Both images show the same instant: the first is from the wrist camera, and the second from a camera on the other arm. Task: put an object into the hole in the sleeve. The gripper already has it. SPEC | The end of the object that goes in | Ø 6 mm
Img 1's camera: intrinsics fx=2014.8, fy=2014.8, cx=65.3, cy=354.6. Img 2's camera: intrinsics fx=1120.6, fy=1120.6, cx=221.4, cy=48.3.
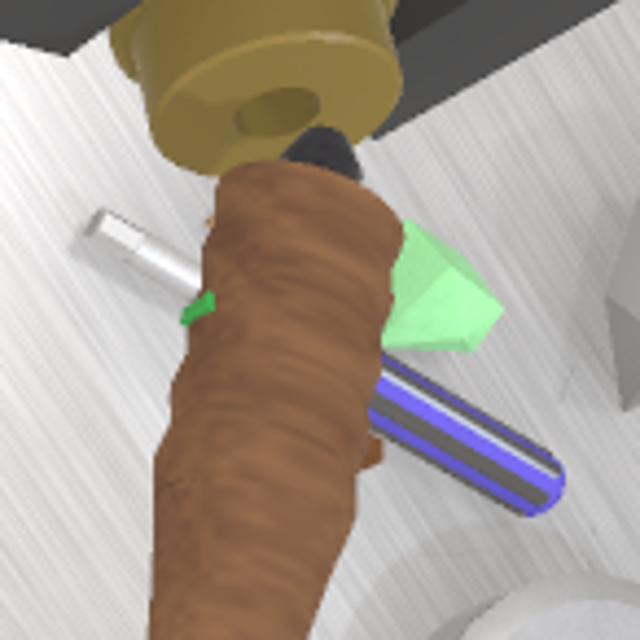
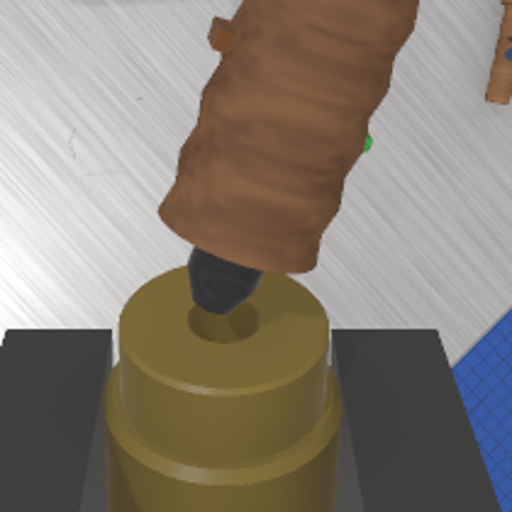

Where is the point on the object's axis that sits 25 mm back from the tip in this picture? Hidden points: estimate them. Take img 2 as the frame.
(323, 17)
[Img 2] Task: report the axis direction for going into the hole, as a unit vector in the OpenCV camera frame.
[-0.01, 0.91, 0.41]
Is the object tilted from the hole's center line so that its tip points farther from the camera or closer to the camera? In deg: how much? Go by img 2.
closer, 10°
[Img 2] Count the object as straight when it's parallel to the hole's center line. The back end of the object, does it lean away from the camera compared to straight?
Yes
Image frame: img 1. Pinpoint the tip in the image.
(324, 141)
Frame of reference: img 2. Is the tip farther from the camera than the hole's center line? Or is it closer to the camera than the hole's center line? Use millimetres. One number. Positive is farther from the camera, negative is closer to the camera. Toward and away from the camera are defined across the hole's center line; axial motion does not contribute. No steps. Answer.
-2.7
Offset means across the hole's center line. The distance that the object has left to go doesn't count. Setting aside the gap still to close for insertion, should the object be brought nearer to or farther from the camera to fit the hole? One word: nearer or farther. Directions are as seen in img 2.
farther
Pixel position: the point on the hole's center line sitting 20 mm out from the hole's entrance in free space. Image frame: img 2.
(227, 107)
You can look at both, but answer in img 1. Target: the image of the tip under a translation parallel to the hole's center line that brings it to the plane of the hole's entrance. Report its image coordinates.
(313, 96)
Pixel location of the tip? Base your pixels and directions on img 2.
(211, 302)
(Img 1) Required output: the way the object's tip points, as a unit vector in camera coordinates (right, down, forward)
[0.22, -0.85, 0.48]
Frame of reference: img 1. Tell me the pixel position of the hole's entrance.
(277, 113)
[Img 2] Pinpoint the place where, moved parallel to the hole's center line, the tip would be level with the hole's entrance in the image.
(211, 339)
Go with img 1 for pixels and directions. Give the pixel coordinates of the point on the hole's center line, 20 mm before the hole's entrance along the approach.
(339, 369)
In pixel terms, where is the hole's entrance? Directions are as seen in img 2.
(224, 319)
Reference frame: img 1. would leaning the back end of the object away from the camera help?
yes
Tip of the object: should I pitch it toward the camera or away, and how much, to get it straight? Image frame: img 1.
Toward, 8°
